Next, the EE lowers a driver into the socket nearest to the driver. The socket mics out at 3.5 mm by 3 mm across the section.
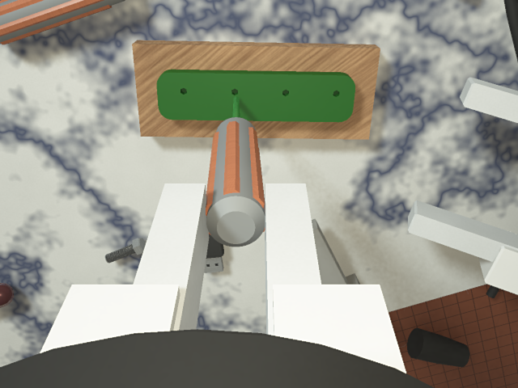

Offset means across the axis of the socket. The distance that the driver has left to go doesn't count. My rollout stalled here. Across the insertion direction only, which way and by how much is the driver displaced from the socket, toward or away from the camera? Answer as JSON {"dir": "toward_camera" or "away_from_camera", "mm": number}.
{"dir": "away_from_camera", "mm": 3.4}
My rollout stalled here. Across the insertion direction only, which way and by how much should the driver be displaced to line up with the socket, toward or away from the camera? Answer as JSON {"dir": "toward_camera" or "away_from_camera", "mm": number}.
{"dir": "toward_camera", "mm": 3.4}
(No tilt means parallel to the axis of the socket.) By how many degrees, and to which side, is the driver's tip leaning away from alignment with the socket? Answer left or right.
2 degrees, left
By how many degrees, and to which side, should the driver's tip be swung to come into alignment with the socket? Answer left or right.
2 degrees, right
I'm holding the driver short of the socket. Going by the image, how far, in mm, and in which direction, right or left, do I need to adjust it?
1.1 mm, left
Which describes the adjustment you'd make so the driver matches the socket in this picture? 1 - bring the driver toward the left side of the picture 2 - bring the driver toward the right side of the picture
1
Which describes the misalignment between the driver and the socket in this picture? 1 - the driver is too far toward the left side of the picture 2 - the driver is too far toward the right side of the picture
2
